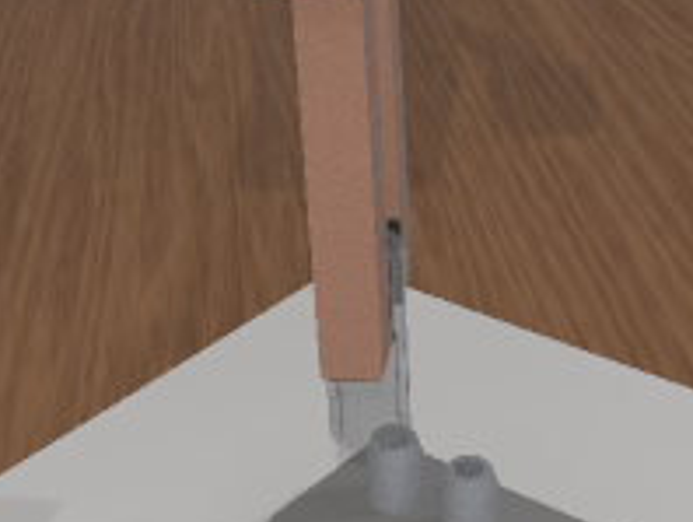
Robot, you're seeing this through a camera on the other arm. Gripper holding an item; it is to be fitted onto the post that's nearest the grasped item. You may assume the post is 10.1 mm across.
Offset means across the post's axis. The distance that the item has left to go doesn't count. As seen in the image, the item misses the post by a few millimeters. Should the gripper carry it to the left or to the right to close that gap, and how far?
To the right, 4 mm

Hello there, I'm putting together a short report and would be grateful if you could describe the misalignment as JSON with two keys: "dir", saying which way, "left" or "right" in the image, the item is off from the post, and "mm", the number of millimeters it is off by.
{"dir": "left", "mm": 4}

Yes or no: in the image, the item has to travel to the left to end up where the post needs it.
No
